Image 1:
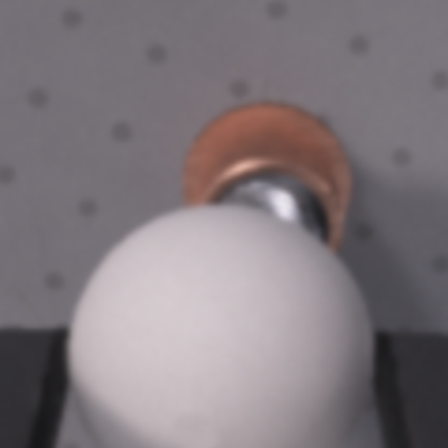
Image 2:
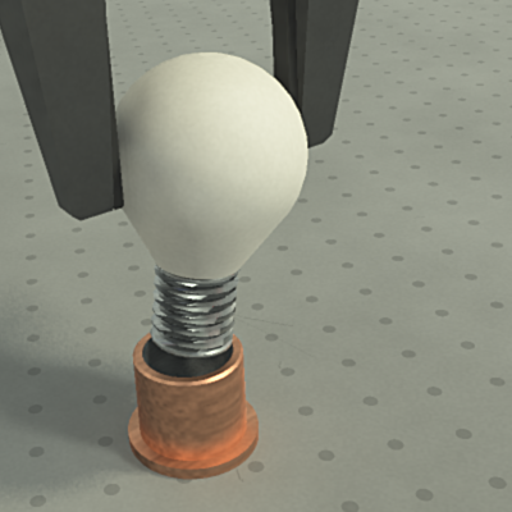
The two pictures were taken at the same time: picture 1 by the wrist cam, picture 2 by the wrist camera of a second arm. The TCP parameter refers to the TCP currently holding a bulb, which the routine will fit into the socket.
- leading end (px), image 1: (265, 233)
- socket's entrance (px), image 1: (268, 230)
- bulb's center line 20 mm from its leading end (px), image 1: (240, 304)
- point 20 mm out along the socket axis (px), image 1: (272, 301)
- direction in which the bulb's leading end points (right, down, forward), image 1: [0.14, -0.32, 0.94]
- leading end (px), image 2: (191, 338)
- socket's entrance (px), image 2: (187, 350)
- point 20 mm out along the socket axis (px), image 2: (179, 243)
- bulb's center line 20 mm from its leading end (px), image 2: (200, 226)
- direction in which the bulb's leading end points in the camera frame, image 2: [-0.06, 0.96, 0.27]
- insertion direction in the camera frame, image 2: [0.07, 0.93, 0.35]
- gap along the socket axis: 2.4 mm
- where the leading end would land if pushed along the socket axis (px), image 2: (192, 350)
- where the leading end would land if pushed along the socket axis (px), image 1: (264, 226)

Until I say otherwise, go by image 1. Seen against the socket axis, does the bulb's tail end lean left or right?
left

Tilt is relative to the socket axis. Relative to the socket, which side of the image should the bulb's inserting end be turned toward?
Left

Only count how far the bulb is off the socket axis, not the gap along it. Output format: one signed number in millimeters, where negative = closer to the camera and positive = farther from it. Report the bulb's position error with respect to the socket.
-0.7

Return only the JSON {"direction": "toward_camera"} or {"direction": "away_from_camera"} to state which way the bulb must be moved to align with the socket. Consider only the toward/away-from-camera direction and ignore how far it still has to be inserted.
{"direction": "away_from_camera"}

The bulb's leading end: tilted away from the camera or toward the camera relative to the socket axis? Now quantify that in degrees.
away, 0.4°
